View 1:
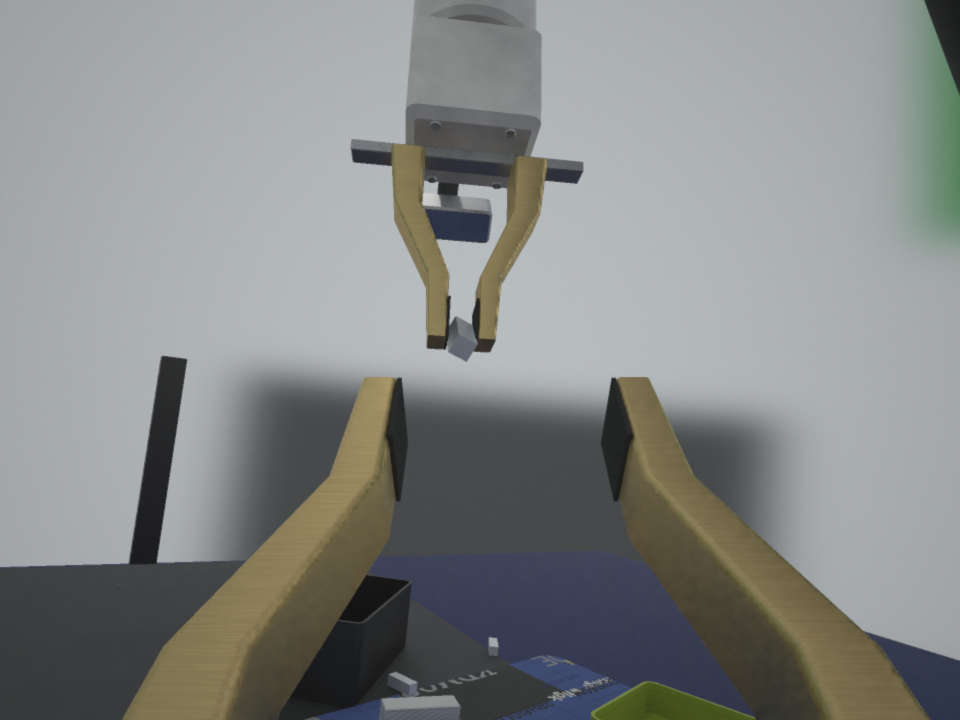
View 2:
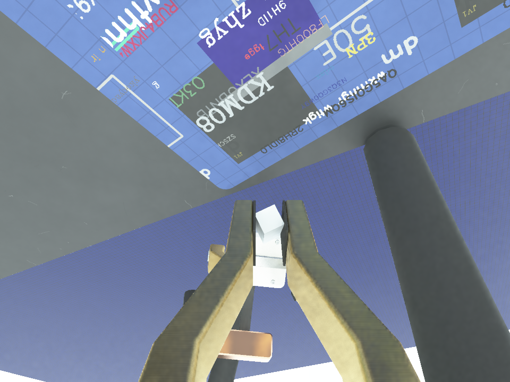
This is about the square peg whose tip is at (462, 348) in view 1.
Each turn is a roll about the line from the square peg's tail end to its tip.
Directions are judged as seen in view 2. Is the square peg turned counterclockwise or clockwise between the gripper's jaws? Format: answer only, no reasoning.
counterclockwise

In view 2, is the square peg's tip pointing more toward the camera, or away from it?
away

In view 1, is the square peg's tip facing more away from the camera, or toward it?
toward

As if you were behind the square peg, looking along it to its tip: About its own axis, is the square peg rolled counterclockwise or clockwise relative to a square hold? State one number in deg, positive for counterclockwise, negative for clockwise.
25

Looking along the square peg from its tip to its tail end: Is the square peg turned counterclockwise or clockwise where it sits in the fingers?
clockwise
